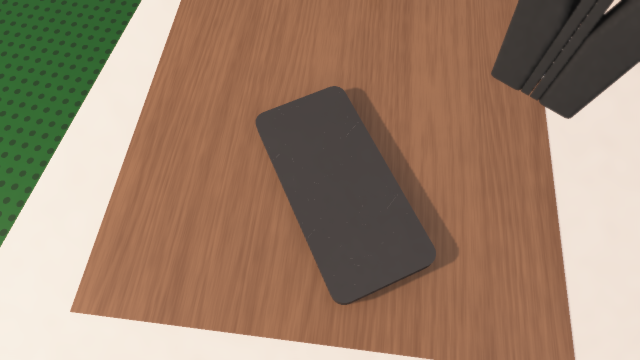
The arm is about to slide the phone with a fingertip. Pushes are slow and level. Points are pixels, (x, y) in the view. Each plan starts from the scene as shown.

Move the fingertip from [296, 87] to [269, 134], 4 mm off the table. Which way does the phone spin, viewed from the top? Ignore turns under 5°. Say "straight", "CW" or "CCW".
CCW

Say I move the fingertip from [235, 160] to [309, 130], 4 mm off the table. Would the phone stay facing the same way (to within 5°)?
No

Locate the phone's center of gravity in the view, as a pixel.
[338, 184]

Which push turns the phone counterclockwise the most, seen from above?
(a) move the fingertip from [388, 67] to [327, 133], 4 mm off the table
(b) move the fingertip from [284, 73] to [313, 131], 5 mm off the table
(a)

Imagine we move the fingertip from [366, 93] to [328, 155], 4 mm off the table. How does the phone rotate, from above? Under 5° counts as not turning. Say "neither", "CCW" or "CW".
CCW

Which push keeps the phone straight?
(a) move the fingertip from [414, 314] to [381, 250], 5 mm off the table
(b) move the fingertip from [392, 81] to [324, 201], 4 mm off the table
(a)

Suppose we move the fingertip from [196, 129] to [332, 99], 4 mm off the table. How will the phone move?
It slides, and turns clockwise by about 35° (seen from above).

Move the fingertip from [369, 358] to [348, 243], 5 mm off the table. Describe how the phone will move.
It slides along with almost no turn.

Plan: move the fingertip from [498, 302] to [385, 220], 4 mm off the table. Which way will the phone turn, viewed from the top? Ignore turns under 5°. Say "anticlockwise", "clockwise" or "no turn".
no turn

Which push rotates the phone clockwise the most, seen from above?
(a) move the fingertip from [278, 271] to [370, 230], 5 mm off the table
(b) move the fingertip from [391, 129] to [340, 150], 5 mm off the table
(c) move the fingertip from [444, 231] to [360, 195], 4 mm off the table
(c)
